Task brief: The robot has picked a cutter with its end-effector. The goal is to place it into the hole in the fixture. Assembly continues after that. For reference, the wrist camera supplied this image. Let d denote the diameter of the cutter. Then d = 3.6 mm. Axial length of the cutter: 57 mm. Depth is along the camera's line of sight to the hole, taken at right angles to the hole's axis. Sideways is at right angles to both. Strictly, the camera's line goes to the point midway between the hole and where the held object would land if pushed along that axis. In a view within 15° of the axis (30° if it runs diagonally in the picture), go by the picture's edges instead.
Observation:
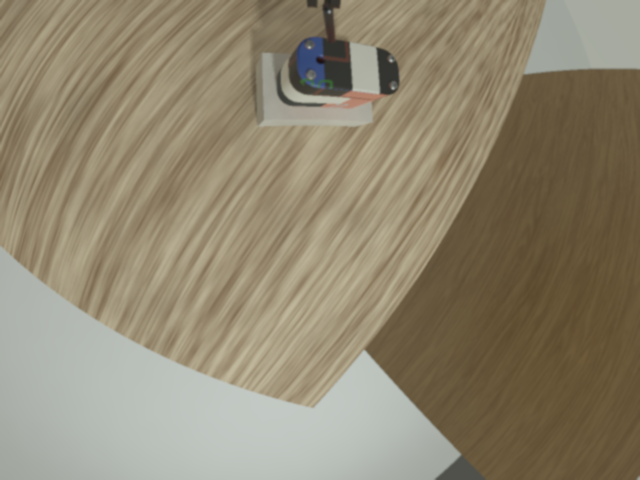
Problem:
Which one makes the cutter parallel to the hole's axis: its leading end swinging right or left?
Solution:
left

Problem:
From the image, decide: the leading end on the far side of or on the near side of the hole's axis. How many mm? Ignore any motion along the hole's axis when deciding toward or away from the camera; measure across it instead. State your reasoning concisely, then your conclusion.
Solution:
Leading end at x=331, y=39, hole at x=320, y=59
Gap along the axis ≈ 12.1 mm
Pushed straight in, it lands at x=320, y=50
Its miss has a component of 6.7 px to the far side
Scale that way ≈ 1.85 px/mm
Offset = 6.7 / 1.85 = 3.6 mm
Final answer: far side, 3.6 mm

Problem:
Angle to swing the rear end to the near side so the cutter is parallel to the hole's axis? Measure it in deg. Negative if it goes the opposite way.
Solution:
-18
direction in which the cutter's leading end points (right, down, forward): [0.10, -0.29, 0.95]
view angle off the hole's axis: 31°
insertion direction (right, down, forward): [-0.35, -0.26, 0.90]
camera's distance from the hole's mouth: 12.8 cm
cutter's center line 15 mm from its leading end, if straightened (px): x=348, y=24
